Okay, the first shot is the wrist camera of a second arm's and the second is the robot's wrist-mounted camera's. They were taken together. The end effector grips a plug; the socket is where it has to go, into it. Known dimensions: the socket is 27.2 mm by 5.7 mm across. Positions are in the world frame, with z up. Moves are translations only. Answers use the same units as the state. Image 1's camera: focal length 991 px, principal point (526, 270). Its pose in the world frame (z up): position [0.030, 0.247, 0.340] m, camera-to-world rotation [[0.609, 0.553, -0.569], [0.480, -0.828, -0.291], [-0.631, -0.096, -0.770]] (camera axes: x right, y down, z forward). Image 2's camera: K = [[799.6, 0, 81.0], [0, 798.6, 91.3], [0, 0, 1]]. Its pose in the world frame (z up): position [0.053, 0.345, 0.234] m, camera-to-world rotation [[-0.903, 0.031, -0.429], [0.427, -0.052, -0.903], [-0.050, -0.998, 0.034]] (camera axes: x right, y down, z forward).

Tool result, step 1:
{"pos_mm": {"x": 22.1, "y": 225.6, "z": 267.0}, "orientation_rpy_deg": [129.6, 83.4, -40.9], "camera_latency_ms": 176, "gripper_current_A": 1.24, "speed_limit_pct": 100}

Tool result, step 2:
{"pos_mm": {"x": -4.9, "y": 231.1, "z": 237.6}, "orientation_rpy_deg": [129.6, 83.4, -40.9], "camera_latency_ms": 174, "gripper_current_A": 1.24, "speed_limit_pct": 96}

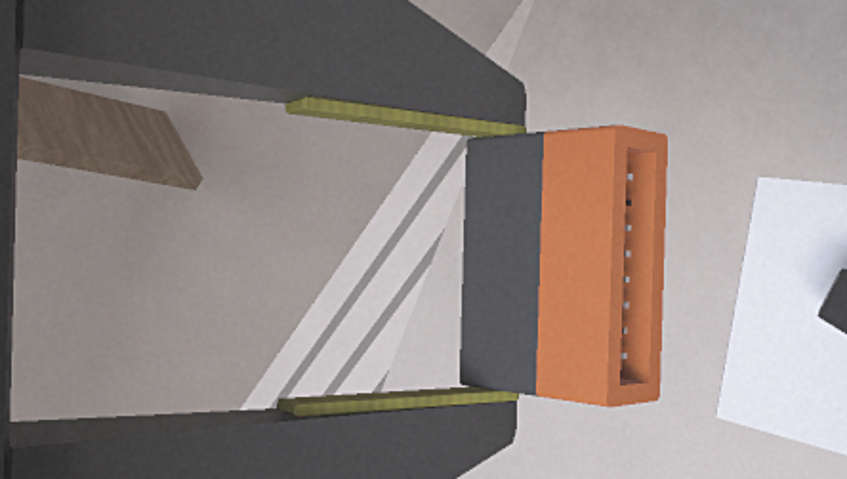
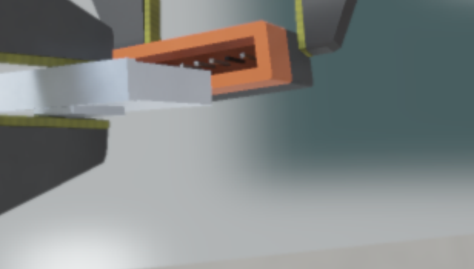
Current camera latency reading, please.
174 ms
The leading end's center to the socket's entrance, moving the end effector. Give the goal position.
{"x": -16.0, "y": 227.4, "z": 243.0}
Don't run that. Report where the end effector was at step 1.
{"x": 22.1, "y": 225.6, "z": 267.0}
